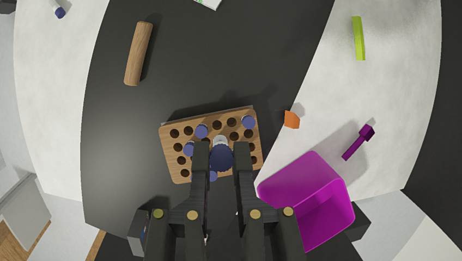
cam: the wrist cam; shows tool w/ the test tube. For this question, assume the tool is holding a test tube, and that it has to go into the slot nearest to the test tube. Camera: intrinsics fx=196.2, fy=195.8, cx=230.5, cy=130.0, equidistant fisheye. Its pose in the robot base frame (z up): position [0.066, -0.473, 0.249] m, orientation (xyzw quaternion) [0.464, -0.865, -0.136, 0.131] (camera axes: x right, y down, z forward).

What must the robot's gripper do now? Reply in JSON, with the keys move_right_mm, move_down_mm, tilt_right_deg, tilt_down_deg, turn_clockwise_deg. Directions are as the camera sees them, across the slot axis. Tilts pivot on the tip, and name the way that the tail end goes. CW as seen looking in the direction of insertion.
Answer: {"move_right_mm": -2.2, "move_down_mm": 2.1, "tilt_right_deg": 0, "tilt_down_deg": 0, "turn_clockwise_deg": 0}
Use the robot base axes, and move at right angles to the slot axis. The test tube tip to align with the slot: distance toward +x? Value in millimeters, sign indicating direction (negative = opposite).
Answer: -0.5
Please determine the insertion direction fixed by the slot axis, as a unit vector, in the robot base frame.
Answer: [-0.15, 0.06, -0.99]
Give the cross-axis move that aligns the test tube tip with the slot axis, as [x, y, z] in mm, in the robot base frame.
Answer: [-0.5, 3.0, 0.3]
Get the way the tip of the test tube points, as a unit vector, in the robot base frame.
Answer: [-0.15, 0.06, -0.99]
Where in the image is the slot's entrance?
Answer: (217, 125)
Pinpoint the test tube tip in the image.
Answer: (220, 141)
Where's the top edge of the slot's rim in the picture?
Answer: (217, 120)
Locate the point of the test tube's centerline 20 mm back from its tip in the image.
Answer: (220, 149)
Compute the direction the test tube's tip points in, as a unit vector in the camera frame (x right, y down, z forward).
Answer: [-0.07, -0.20, 0.98]
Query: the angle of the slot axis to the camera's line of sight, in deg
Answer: 10
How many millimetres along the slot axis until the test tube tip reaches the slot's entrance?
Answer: Unclear when looking along the axis: probably 80 to 105 mm. A side view would settle it.
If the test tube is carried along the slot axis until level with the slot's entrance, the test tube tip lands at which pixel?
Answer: (218, 123)
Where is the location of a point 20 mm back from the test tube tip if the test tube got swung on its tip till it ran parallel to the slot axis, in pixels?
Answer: (220, 149)
